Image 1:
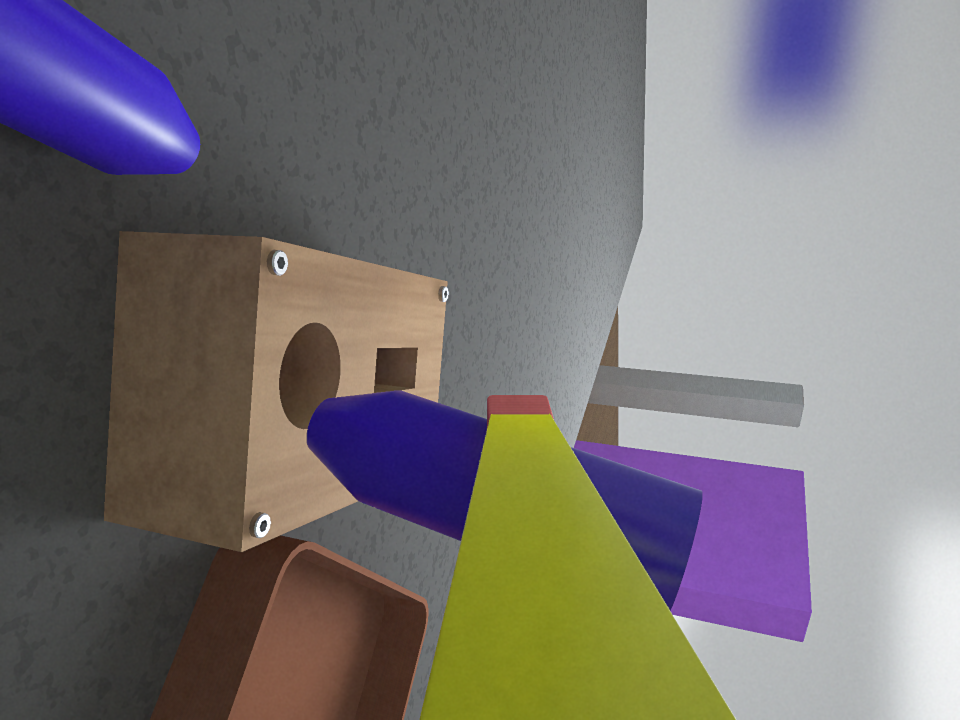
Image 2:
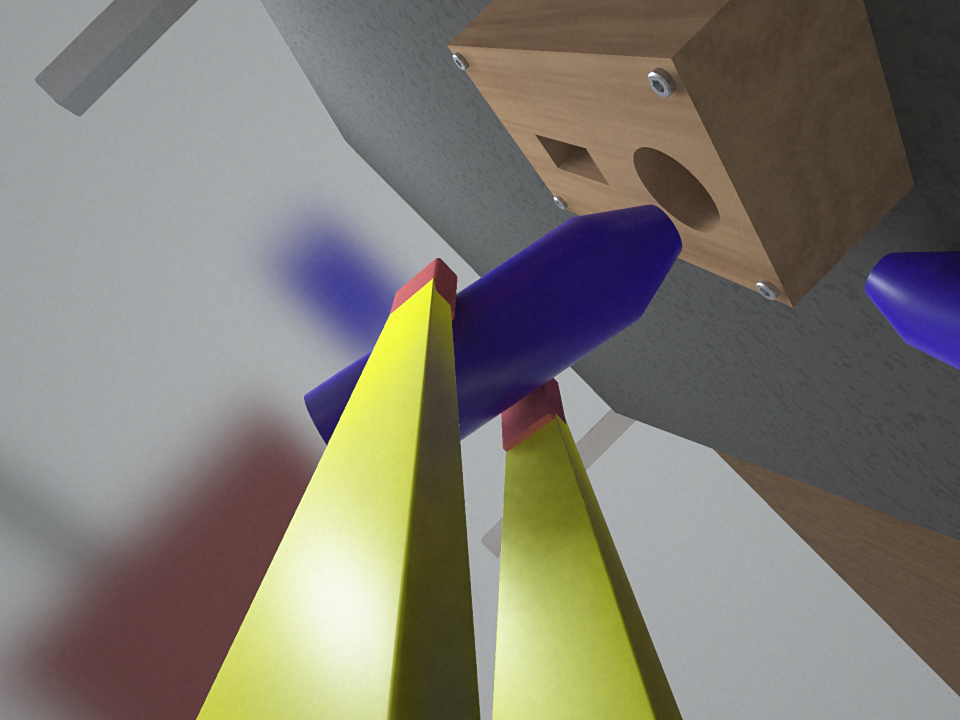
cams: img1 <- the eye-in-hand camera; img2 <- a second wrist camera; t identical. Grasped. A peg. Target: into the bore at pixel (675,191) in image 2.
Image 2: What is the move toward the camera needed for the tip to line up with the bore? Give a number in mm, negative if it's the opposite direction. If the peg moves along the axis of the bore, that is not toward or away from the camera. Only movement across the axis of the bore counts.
-21

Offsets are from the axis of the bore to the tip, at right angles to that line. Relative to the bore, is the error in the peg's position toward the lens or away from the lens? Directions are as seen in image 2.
Toward the lens

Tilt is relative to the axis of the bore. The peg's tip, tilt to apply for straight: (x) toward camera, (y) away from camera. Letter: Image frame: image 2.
x

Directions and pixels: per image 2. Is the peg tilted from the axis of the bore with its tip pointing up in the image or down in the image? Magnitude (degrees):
Down, 11°
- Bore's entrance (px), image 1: (312, 375)
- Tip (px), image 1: (322, 424)
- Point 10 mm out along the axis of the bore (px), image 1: (343, 379)
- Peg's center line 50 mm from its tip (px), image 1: (513, 493)
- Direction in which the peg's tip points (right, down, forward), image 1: [-0.92, -0.28, 0.26]
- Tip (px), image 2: (662, 229)
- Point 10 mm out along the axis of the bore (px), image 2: (648, 218)
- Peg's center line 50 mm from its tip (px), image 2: (483, 350)
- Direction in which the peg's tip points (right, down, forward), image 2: [0.83, -0.56, 0.07]
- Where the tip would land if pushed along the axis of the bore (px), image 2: (714, 178)
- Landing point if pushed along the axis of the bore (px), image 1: (265, 416)
